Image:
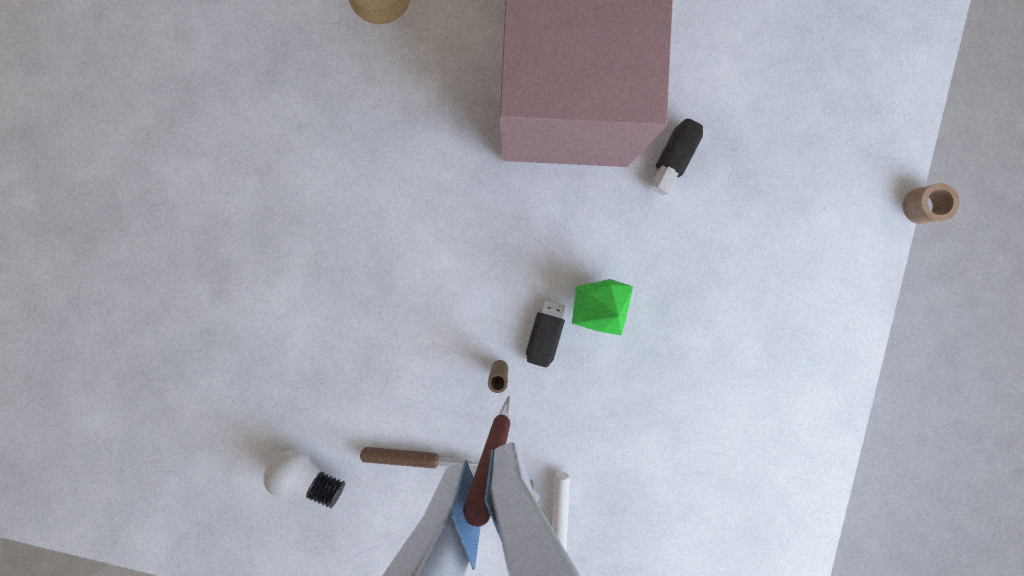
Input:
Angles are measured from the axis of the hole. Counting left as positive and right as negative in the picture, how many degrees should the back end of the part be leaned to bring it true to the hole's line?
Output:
-4°
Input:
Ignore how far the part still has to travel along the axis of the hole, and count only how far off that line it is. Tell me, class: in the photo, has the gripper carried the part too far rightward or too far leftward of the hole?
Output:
It has carried it too far rightward.
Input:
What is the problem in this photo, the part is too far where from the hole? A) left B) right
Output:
B
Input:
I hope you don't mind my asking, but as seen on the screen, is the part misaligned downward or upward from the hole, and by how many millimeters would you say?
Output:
Downward, 2.5 mm
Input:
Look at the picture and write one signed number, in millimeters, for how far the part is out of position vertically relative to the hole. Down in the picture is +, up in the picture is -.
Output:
+2.5 mm
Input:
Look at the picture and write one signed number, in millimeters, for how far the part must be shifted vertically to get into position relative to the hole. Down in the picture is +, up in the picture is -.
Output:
-2.5 mm
